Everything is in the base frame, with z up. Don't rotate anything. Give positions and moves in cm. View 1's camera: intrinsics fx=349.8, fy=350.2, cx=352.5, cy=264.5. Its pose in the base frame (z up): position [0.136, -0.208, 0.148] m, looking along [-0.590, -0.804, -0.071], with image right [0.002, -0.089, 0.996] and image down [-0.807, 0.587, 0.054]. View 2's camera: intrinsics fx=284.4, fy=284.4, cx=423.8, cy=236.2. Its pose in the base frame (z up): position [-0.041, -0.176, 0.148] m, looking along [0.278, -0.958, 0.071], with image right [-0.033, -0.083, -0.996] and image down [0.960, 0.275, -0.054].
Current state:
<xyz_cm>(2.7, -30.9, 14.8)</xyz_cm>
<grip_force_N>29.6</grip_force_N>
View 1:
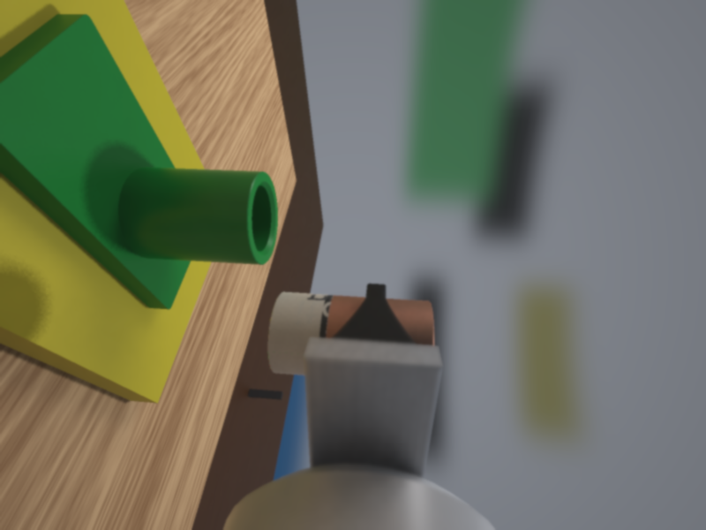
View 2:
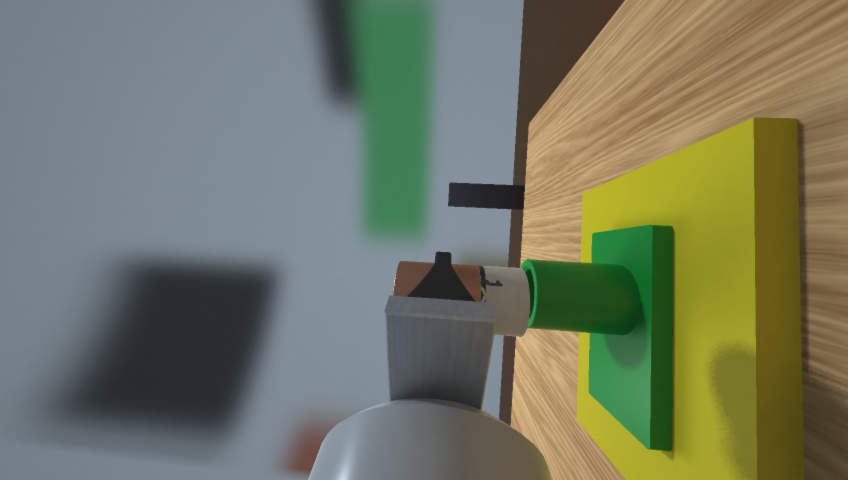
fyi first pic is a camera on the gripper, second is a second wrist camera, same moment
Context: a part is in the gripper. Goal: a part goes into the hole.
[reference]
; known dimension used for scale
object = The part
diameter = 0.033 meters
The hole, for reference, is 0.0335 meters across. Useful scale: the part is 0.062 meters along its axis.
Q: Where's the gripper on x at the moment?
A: 2.7 cm
